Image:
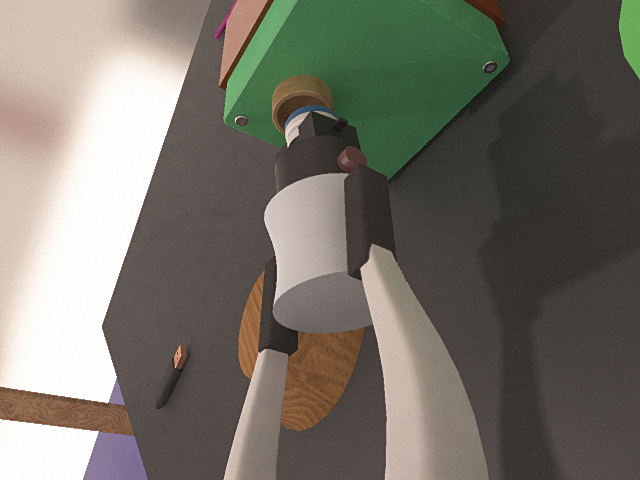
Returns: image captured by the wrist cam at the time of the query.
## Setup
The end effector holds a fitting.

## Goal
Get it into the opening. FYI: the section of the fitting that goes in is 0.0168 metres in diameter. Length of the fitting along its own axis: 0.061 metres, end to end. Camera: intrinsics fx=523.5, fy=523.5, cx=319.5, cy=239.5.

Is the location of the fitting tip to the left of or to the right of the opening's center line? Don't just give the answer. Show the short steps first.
Leading end at [311, 124], opening at [303, 116]
Gap along the axis ≈ 10.2 mm
Pushed straight in, it lands at [310, 103]
Its miss has a component of 8.0 px to the right
Scale that way ≈ 3.12 px/mm
Offset = 8.0 / 3.12 = 2.6 mm
Answer: right
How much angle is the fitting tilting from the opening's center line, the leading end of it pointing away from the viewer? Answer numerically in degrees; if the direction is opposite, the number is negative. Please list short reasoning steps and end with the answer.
If it were straight, the fitting would be seen about 41° from end-on
It's seen about 45° from end-on
Its tail end leans 45 - 41 = 4° away from the viewer, so its leading end points toward the viewer
Answer: -4
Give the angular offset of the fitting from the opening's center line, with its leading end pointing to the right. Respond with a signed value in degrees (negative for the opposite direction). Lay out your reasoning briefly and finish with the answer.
Leading end at [311, 124]
50 mm back along its center line: [335, 266]
If it were straight, that would be at [318, 259]
The difference has a component of 17.7 px to the right
At about 3.99 px/mm, that's 17.7 / 3.99 = 4.4 mm
Its tail end leans asin(4.4 / 50) = 5° that way, so its leading end points to the left
Answer: -5
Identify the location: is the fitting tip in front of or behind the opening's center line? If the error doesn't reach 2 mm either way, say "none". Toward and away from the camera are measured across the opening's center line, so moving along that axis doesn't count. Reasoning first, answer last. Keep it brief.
Leading end at [311, 124], opening at [303, 116]
Gap along the axis ≈ 10.2 mm
Pushed straight in, it lands at [310, 103]
Its miss has a component of 13.1 px toward the viewer
Scale that way ≈ 2.49 px/mm
Offset = 13.1 / 2.49 = 5.3 mm
Answer: in front
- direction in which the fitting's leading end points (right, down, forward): [-0.13, -0.84, 0.53]
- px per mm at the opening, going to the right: 3.1
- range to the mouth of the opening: 17.5 cm
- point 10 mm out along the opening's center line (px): [303, 137]
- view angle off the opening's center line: 40°
